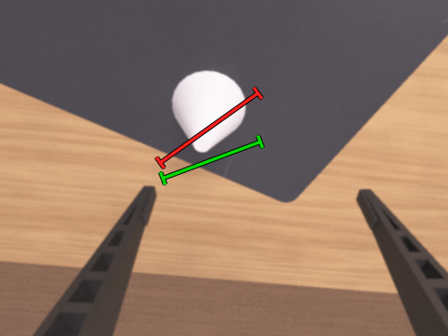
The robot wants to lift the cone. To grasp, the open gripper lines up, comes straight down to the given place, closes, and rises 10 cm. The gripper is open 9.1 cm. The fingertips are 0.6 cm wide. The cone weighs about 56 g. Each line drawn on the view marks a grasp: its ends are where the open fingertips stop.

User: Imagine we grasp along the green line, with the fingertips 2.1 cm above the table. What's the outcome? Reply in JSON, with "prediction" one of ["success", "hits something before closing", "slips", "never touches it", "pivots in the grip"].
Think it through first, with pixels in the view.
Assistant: Open fingertips: [162, 178] and [260, 141]
Way in: clear.
Between the pads: nothing. They close 1.1 cm to the side of it.
Answer: {"prediction": "never touches it"}
